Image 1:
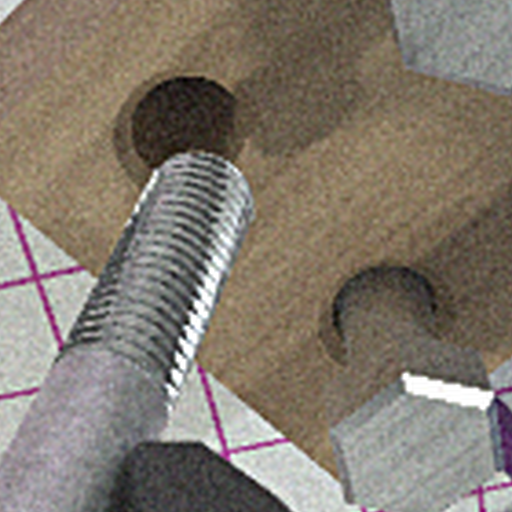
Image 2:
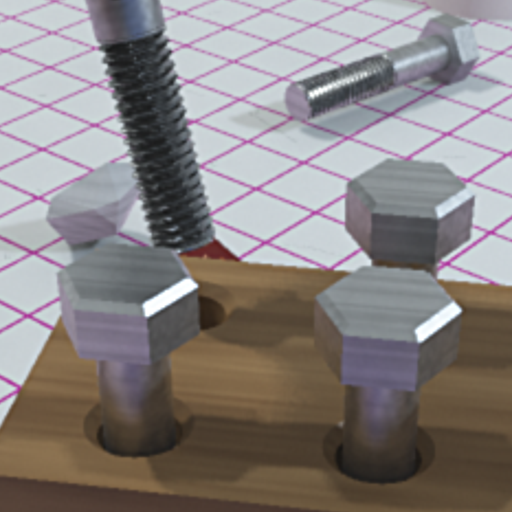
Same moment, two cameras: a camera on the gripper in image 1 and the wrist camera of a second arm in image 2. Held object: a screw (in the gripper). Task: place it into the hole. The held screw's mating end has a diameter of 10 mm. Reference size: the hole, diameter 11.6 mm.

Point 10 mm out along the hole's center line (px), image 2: (184, 247)
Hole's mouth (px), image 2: (187, 305)
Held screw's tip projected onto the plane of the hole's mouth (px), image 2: (188, 309)
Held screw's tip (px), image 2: (184, 242)
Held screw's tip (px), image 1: (203, 196)

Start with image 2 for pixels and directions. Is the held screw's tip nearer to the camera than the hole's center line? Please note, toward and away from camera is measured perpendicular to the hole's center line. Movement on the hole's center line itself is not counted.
Yes

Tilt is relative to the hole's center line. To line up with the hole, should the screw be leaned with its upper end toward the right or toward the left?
Its upper end should be leaned toward the right.

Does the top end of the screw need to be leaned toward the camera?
Yes

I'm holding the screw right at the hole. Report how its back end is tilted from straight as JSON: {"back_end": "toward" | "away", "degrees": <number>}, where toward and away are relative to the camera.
{"back_end": "away", "degrees": 11.4}
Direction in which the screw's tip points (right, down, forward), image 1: [0.35, -0.52, 0.78]
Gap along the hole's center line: 11 mm
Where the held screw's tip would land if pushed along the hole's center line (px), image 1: (199, 142)
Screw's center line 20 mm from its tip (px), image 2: (149, 106)
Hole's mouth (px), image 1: (189, 137)
